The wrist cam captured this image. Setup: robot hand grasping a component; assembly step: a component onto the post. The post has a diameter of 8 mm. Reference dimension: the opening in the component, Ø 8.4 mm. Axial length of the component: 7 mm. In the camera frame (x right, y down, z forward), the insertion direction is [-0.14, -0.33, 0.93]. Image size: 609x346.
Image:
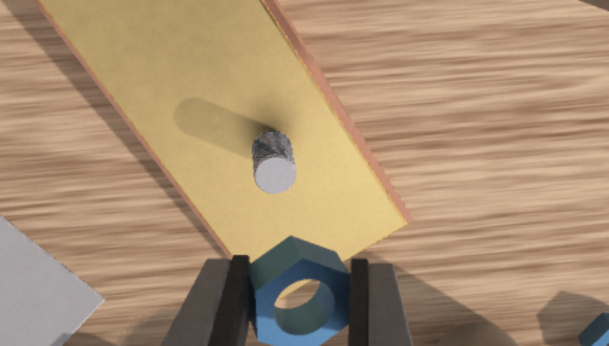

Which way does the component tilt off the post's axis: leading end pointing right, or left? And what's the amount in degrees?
left, 10.5°

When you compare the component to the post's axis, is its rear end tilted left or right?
right

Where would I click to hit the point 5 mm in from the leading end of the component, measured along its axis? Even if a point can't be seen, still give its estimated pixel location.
x=300, y=300

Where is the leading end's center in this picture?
x=291, y=281

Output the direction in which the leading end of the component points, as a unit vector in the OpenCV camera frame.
[-0.31, -0.31, 0.90]

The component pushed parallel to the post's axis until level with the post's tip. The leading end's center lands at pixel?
x=276, y=161

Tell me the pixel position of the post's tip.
x=275, y=175

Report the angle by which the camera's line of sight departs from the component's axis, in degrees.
33.5°

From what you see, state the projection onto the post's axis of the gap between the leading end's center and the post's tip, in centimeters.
4.12 cm

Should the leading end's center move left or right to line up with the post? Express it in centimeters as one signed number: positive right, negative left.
-0.05

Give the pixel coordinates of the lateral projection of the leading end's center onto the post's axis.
x=290, y=299

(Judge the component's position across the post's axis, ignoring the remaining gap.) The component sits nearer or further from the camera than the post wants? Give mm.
Nearer, 2.8 mm.

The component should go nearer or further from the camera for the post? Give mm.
Further, 2.8 mm.
